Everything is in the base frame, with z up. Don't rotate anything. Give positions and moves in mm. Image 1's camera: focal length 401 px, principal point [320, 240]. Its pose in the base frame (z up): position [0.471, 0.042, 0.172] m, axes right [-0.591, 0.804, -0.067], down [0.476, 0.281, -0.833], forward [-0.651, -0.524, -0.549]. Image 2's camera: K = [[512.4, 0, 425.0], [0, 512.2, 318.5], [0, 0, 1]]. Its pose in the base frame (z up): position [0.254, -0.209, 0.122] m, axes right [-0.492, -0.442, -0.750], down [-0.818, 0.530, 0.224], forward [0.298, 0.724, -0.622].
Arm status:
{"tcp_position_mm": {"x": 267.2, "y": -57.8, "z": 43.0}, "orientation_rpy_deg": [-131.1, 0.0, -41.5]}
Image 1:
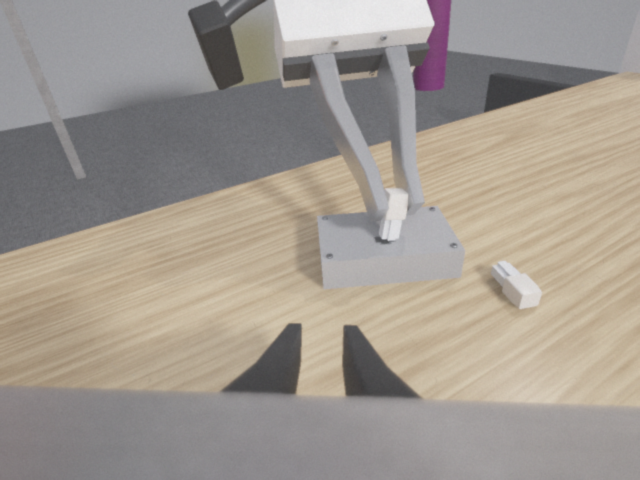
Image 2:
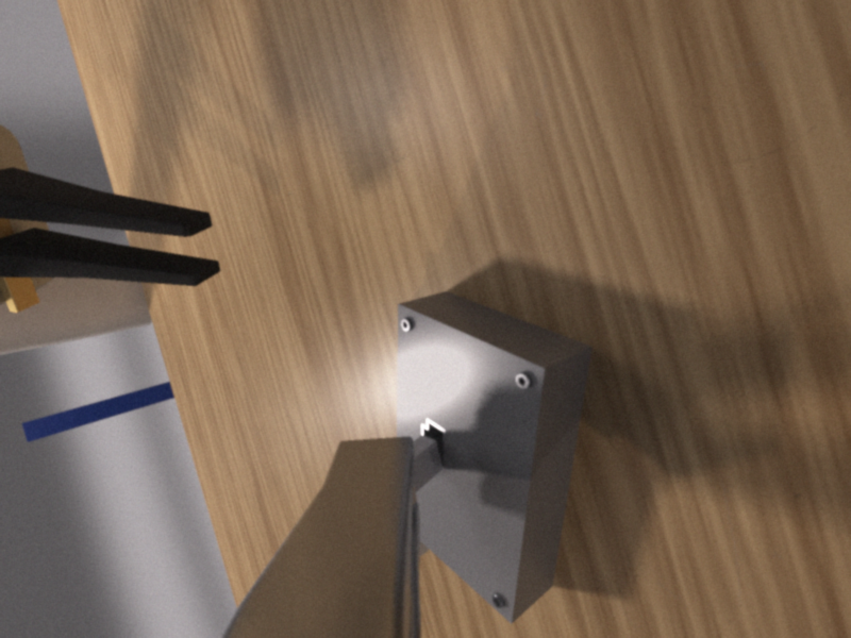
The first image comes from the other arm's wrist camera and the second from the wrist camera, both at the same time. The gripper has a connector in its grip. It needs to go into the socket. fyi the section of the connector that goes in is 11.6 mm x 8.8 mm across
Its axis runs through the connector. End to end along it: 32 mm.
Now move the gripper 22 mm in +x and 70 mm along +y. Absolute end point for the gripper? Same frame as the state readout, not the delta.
{"x": 289.2, "y": 12.2, "z": 43.0}
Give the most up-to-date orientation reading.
[-131.1, 0.0, -41.5]
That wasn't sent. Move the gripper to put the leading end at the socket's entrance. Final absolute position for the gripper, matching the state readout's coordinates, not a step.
{"x": 269.5, "y": -59.8, "z": 41.7}
